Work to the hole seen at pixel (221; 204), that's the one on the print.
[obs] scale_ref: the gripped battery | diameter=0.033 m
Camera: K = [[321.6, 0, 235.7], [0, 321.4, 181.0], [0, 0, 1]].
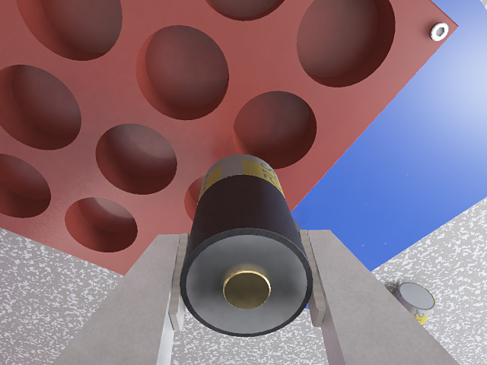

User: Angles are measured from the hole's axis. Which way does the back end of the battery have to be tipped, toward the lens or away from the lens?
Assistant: Away from the lens
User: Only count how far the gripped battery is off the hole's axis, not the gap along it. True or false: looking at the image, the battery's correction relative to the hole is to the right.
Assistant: False
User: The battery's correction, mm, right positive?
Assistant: -8.8 mm
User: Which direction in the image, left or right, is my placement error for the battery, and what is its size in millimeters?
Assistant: Right, 8.8 mm
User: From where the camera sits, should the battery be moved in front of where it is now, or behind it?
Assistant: behind
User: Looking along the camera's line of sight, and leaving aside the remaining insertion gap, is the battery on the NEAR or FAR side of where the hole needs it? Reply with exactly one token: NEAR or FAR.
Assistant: NEAR
